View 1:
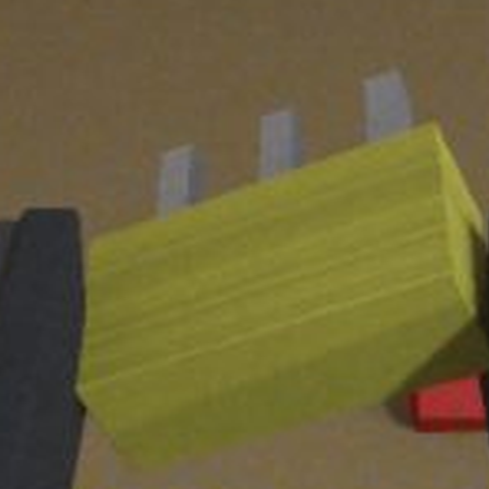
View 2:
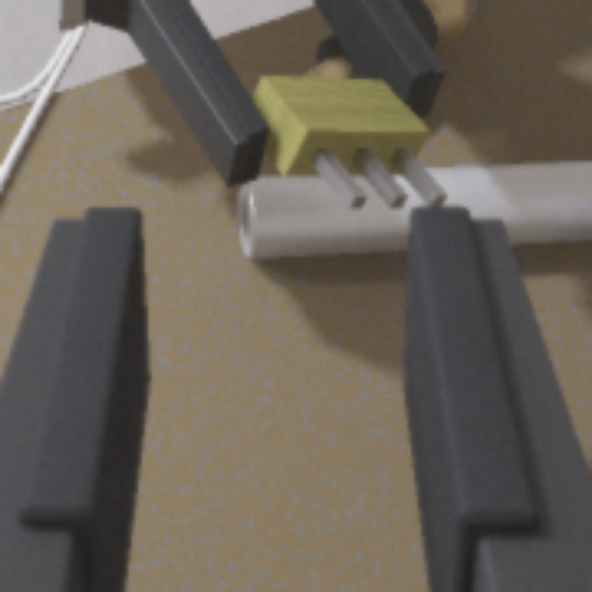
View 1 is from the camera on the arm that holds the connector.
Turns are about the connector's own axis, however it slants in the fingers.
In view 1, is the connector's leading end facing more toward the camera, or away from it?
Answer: away
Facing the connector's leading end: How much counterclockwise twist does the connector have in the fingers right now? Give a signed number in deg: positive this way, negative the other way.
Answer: -23.8
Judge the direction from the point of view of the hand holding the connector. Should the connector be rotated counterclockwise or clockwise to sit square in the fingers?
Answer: clockwise
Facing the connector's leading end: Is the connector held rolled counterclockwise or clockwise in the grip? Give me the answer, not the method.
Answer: clockwise
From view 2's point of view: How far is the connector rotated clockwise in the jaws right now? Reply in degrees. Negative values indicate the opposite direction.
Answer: 23.8
